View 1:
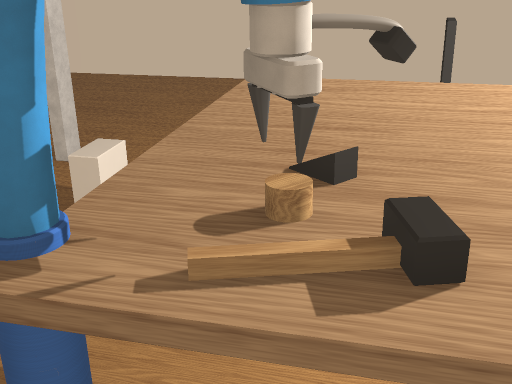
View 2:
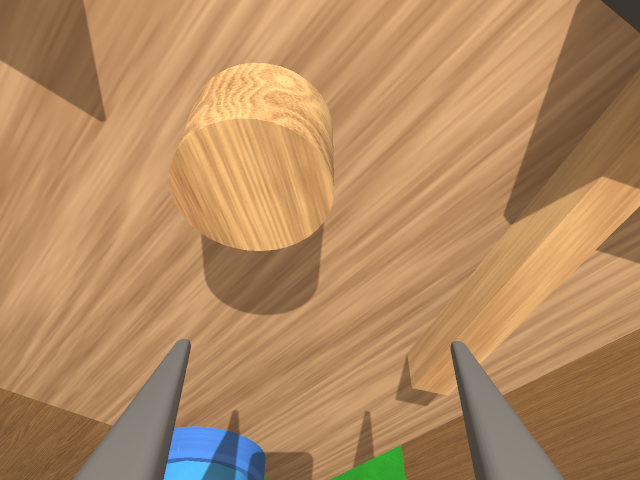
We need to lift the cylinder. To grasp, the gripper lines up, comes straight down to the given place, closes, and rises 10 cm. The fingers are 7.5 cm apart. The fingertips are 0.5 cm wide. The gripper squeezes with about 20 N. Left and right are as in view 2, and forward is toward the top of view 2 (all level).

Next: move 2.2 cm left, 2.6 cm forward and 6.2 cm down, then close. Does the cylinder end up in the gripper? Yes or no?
Yes
